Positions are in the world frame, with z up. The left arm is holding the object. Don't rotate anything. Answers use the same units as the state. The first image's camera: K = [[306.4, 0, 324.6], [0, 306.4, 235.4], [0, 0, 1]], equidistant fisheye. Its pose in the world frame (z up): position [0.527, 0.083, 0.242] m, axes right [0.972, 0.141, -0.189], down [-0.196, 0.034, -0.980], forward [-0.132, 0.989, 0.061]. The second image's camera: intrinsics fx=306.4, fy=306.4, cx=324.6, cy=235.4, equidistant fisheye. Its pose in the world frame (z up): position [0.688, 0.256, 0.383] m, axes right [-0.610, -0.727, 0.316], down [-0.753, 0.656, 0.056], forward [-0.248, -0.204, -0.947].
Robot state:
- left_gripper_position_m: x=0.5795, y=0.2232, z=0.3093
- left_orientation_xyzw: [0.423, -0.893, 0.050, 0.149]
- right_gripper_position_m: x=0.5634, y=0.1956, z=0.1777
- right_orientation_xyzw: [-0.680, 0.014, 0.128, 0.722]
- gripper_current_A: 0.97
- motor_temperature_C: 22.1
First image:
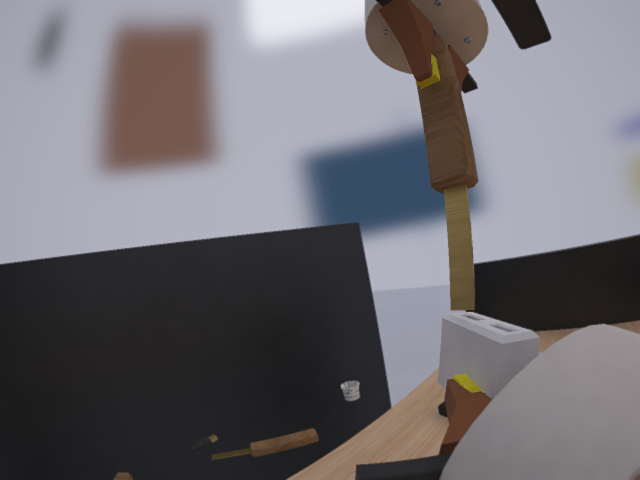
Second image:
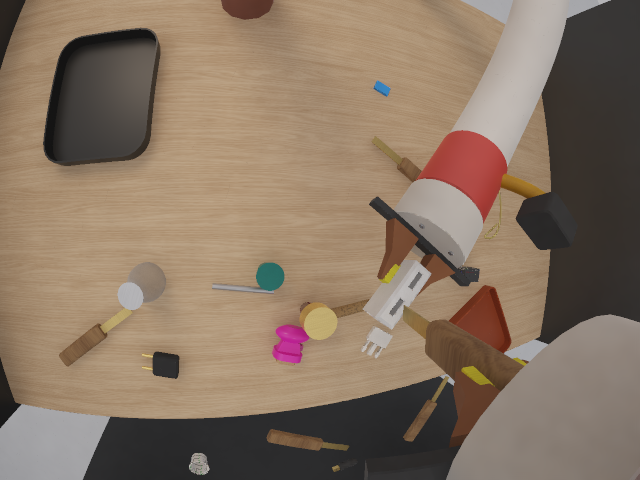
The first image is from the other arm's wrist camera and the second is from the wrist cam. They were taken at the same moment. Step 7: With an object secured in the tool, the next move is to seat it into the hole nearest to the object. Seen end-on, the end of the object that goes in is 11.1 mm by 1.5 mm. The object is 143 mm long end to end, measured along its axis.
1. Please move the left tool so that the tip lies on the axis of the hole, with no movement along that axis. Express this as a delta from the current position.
x=0.0051, y=0.0006, z=-0.0010
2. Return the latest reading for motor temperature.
22.1 C
